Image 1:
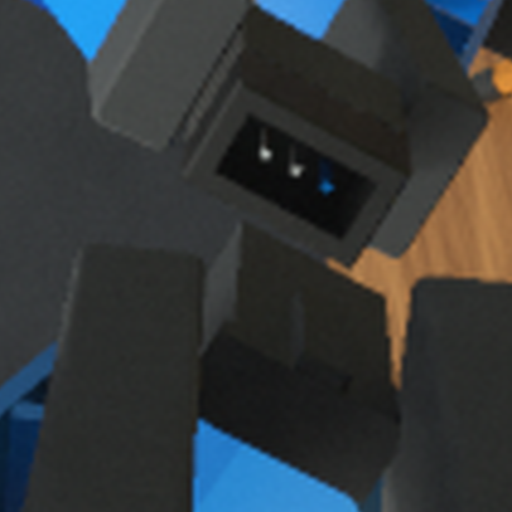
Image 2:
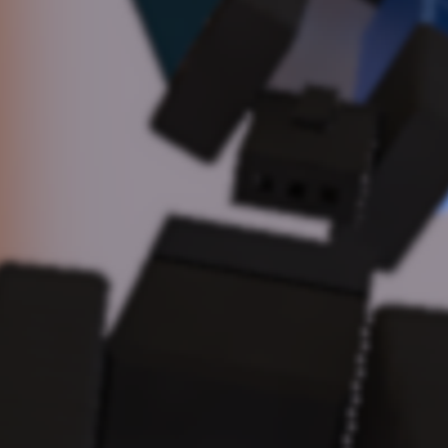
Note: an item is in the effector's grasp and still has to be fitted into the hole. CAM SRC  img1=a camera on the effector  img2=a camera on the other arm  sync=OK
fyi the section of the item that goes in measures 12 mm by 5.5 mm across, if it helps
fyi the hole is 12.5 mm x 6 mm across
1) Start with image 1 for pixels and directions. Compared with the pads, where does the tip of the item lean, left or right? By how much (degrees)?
Right, 1°
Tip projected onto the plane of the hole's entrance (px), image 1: (295, 175)
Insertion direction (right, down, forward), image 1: [-0.01, -0.29, 0.96]
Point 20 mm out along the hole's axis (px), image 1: (296, 281)
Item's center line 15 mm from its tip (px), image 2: (313, 136)
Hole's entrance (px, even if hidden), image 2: (264, 287)
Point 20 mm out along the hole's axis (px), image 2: (293, 196)
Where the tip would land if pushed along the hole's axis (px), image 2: (266, 286)

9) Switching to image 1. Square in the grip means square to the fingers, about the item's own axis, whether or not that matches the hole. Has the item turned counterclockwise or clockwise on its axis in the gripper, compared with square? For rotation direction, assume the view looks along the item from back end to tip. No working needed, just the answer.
Clockwise
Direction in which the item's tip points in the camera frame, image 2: [-0.16, 0.27, -0.95]
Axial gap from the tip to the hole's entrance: 21 mm
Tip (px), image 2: (296, 190)
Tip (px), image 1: (295, 286)

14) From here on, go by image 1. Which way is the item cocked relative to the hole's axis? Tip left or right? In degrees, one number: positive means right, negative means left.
0
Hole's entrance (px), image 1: (296, 177)
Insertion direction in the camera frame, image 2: [-0.16, 0.27, -0.95]
